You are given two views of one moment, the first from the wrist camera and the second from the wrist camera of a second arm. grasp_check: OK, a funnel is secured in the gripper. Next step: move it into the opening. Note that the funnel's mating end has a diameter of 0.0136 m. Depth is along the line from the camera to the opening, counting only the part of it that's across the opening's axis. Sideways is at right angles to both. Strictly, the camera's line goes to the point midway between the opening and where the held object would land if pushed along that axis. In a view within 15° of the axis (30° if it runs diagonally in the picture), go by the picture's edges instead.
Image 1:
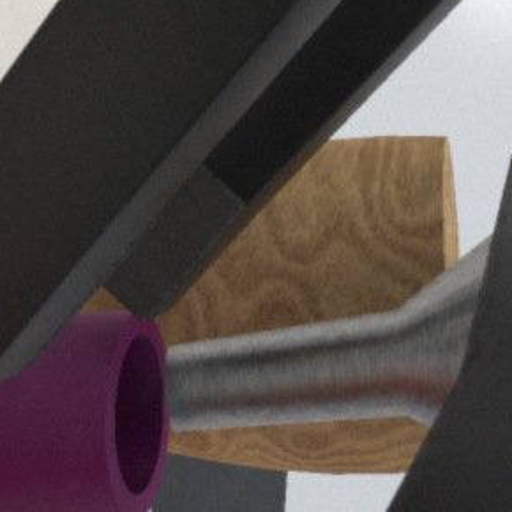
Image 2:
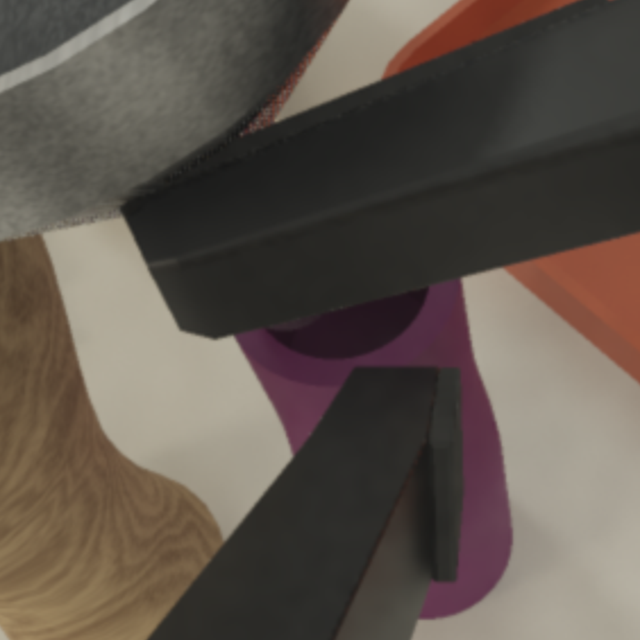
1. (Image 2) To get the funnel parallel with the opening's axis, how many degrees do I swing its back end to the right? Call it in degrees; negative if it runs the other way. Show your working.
Leading end at (289, 282)
30 mm back along its center line: (179, 132)
If it were straight, that would be at (216, 112)
The difference has a component of 41.7 px to the left
At about 12.33 px/mm, that's 41.7 / 12.33 = 3.4 mm
Its back end leans asin(3.4 / 30) = 7° that way, so its leading end points to the right
Answer: 7
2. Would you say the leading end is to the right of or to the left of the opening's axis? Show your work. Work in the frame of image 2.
Leading end at (289, 282), opening at (340, 277)
Gap along the axis ≈ 3.0 mm
Pushed straight in, it lands at (295, 295)
Its miss has a component of 48.6 px to the left
Scale that way ≈ 9.45 px/mm
Offset = 48.6 / 9.45 = 5.1 mm
Answer: left
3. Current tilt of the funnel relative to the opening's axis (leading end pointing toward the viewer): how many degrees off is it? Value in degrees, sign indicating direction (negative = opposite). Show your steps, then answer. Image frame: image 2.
If it were straight, the funnel would be seen about 30° from end-on
It's seen about 30° from end-on
Its back end leans 30 - 30 = 0°
Answer: 0
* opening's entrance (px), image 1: (140, 413)
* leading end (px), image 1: (173, 388)
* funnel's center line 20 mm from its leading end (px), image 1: (327, 370)
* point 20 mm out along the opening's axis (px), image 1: (297, 407)
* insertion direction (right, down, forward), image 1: [-1.00, 0.06, 0.06]
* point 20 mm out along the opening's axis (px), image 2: (304, 175)
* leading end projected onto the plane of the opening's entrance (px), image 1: (151, 389)
